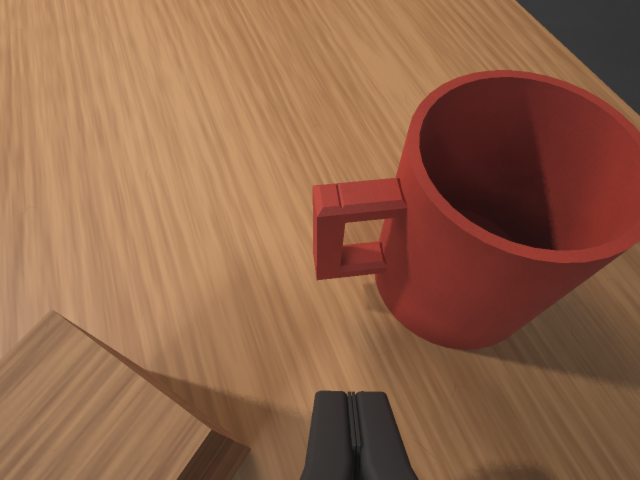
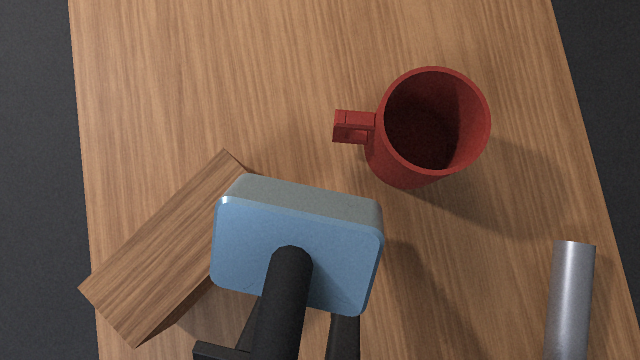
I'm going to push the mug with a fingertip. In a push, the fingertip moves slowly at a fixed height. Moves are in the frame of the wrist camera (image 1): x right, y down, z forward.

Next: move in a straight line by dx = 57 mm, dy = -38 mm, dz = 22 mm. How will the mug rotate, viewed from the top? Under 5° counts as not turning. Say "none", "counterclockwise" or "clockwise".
counterclockwise

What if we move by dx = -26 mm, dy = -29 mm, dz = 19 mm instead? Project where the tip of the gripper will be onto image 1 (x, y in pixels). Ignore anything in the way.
[264, 298]

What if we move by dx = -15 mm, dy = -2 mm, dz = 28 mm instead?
[301, 372]

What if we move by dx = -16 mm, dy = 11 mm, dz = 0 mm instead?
[293, 453]

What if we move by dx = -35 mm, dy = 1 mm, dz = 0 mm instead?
[225, 417]

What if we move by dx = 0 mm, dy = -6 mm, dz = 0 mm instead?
[350, 391]
